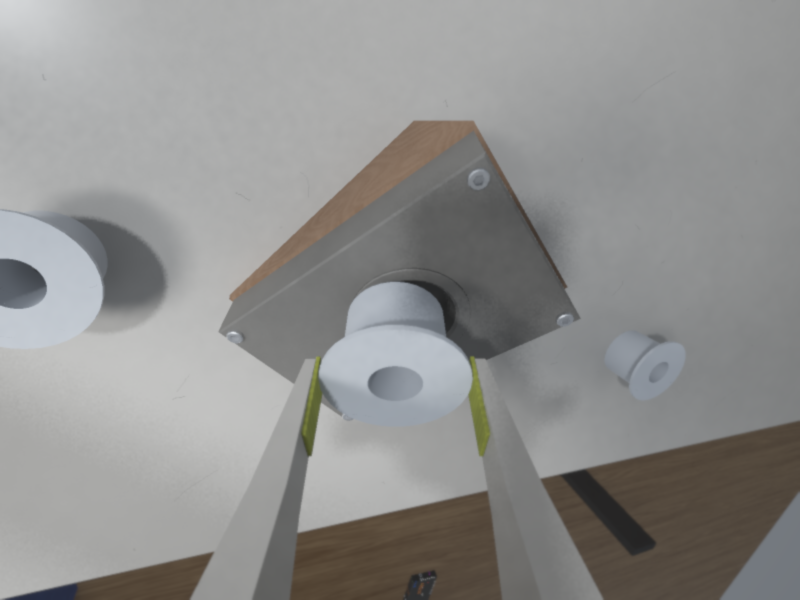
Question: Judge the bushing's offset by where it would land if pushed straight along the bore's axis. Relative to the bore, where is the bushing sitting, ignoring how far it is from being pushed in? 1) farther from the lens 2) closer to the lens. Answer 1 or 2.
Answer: 2

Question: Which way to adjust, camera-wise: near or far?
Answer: Far.

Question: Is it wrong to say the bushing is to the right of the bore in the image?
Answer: Yes

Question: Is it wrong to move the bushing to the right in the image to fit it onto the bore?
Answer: No

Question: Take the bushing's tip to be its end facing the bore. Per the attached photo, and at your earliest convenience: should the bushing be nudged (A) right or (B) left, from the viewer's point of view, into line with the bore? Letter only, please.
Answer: A
